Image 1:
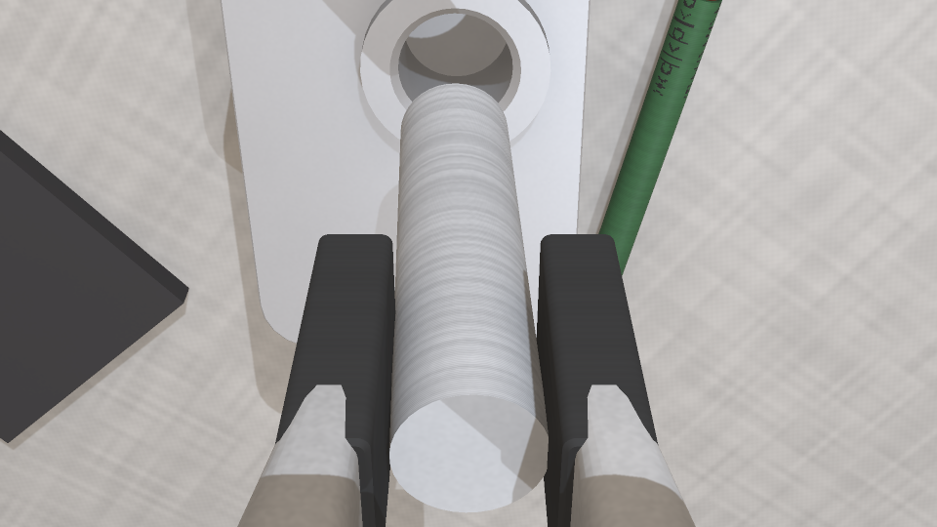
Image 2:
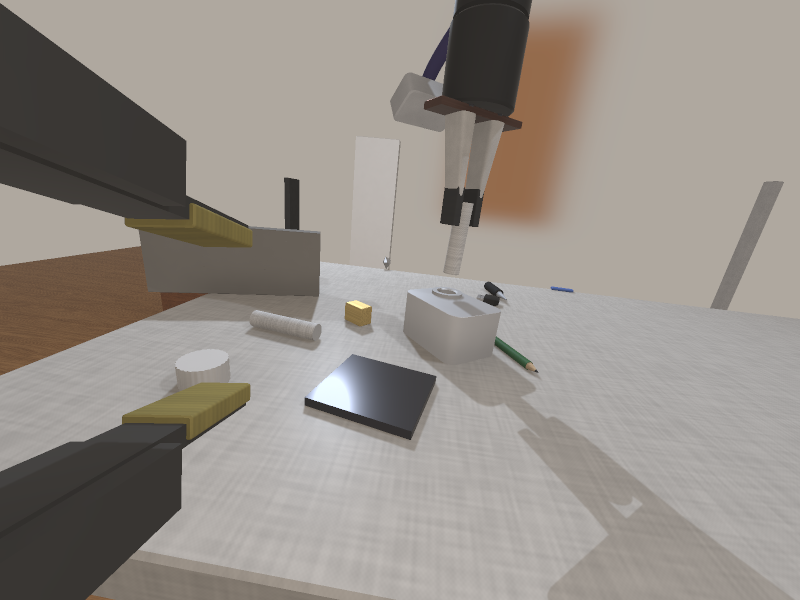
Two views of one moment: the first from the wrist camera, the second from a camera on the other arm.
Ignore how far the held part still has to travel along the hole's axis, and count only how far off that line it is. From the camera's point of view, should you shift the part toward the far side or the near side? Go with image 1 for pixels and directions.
The near side

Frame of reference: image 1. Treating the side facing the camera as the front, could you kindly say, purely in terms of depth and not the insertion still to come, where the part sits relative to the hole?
Behind it

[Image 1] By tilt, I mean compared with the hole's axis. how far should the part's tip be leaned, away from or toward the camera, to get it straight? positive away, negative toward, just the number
+2°

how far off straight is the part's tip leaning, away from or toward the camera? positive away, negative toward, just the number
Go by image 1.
-2°

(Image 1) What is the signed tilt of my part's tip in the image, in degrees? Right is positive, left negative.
-2°

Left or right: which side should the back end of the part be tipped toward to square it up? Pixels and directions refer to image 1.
Left
